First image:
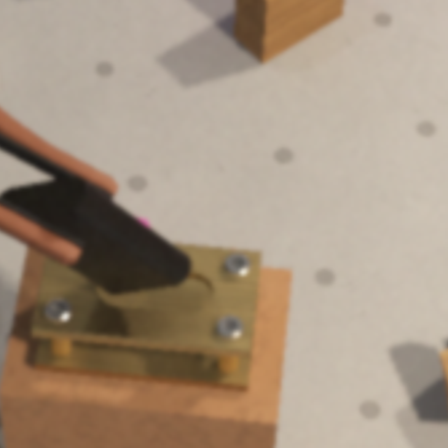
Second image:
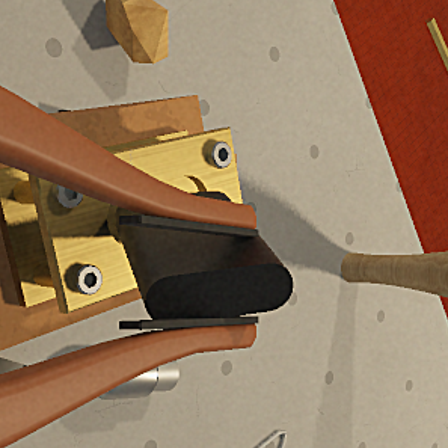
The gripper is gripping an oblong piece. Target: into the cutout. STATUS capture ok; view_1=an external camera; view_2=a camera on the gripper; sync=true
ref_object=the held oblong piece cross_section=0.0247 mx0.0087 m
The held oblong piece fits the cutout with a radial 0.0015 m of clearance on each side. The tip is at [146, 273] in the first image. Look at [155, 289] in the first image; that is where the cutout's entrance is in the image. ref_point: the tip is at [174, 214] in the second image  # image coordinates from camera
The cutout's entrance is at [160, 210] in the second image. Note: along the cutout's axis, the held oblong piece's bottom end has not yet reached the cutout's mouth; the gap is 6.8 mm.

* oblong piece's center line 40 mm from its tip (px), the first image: [48, 205]
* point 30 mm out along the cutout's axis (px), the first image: [155, 215]
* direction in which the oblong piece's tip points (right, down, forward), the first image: [0.50, 0.38, 0.78]
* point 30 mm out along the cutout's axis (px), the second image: [259, 211]
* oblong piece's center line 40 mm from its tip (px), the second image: [216, 286]
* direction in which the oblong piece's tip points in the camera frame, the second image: [-0.31, -0.38, 0.87]
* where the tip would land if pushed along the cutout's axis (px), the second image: [154, 214]
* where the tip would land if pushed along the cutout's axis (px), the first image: [147, 289]

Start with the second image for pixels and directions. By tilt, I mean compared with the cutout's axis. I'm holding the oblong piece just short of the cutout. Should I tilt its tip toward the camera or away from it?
Toward the camera.

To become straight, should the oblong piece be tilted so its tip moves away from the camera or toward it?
It should be tilted so its tip moves toward the camera.

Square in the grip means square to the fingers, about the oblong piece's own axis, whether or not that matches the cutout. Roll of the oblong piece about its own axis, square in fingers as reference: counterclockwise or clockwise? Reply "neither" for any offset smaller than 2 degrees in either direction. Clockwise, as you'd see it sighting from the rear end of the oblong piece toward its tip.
counterclockwise

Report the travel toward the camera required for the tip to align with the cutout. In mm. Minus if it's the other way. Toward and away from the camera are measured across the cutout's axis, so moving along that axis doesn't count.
-1.8

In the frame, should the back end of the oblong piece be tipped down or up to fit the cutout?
up

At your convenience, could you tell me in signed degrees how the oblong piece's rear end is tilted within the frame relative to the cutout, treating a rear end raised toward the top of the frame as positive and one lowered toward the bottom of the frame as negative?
-17°

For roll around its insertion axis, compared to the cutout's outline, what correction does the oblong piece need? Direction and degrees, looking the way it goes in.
Counterclockwise 2°

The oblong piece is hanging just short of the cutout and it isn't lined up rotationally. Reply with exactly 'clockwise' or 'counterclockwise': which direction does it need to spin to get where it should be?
counterclockwise
